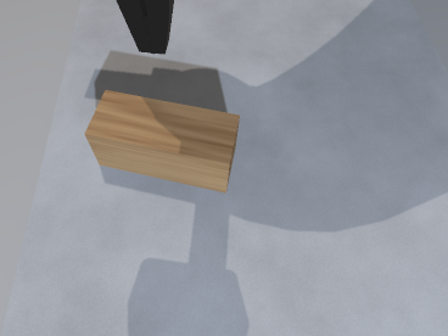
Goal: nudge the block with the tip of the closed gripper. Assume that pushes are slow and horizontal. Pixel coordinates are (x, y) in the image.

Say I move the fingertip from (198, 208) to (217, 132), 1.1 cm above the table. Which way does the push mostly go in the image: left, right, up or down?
up

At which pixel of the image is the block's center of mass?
(165, 141)

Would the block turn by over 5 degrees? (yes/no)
yes
